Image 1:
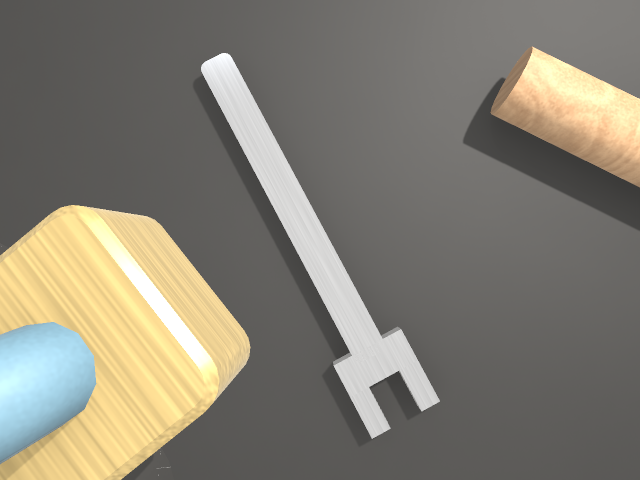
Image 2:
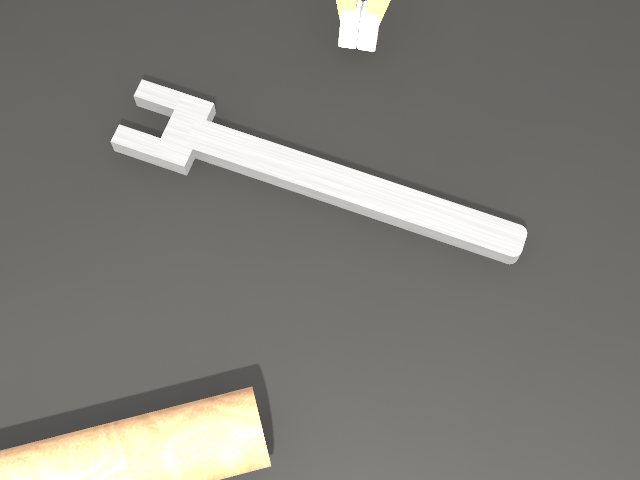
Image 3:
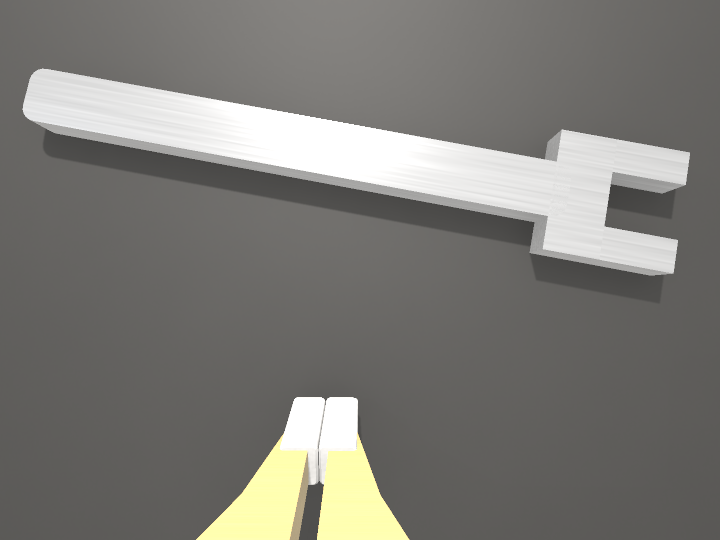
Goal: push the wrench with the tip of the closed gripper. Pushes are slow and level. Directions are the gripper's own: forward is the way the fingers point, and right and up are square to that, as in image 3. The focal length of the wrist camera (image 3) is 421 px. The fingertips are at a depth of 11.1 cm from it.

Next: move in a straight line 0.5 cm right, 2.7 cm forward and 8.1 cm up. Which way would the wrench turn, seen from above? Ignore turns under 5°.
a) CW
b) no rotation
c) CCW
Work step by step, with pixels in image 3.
The push goes from (326, 414) to (345, 100).
In image 3, it goes mostly up.
The center of mass is at (377, 162).
The push's line passes left of the center of mass.
Pushing up, left of the center of mass, turns it clockwise.
Answer: a

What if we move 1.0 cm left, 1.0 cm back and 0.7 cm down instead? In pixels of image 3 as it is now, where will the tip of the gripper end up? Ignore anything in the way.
(284, 463)
